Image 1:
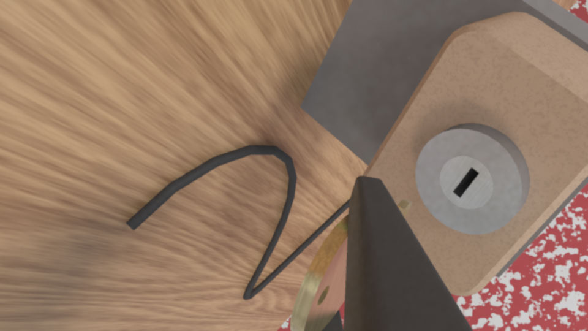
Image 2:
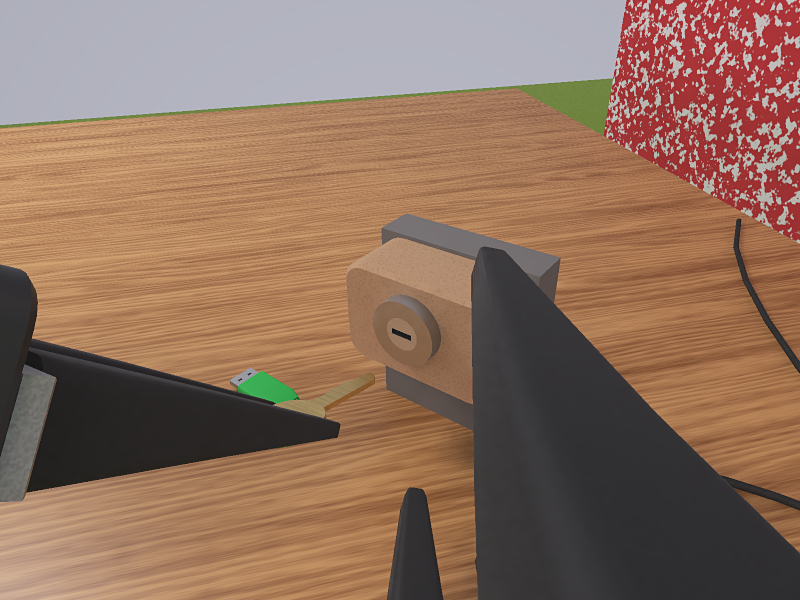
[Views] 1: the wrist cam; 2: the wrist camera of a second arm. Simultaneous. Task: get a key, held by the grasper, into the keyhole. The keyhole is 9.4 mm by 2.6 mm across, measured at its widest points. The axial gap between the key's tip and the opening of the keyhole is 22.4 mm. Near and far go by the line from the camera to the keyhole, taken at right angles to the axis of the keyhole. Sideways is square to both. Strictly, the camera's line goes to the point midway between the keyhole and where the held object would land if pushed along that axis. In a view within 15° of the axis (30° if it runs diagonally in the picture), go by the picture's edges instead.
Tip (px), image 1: (406, 205)
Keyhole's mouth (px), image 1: (465, 182)
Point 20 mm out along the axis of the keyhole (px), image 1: (432, 208)
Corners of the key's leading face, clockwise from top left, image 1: (404, 198), (412, 202), (408, 211), (401, 208)
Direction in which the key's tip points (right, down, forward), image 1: [0.49, -0.26, 0.83]
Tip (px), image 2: (372, 375)
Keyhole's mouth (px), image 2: (401, 334)
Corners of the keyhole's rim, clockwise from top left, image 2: (392, 327), (411, 335), (411, 341), (392, 333)
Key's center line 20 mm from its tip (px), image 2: (332, 397)
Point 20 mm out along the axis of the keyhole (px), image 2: (370, 359)
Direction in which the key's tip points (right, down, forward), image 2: [0.68, -0.31, 0.66]
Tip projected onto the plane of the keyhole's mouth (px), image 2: (406, 346)
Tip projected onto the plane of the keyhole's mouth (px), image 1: (445, 177)
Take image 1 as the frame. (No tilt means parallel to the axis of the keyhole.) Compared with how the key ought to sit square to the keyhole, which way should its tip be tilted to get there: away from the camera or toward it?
Toward it
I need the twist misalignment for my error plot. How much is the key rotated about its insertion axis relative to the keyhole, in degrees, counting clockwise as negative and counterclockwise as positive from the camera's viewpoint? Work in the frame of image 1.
13°
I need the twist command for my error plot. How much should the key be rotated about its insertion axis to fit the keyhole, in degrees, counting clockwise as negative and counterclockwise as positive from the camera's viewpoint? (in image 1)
-13°
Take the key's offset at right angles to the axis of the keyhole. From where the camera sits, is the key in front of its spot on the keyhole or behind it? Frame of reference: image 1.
behind
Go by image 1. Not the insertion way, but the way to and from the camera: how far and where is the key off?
4 mm too far from the camera
